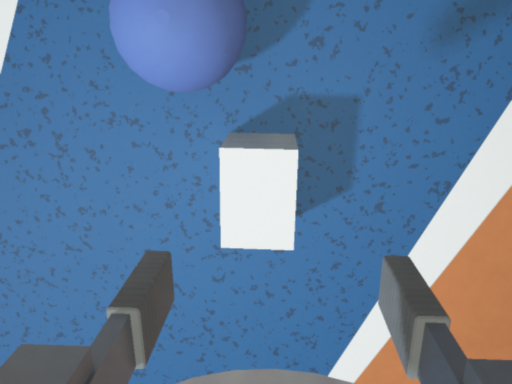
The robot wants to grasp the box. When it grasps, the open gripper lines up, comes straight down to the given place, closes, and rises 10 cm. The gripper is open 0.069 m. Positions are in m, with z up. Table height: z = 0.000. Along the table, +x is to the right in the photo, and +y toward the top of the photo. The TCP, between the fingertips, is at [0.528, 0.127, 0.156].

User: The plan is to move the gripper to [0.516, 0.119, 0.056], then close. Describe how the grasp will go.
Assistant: The fingers miss it, and close on air.

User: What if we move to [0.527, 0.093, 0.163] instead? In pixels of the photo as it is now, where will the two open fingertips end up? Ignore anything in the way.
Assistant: [172, 373] and [373, 380]
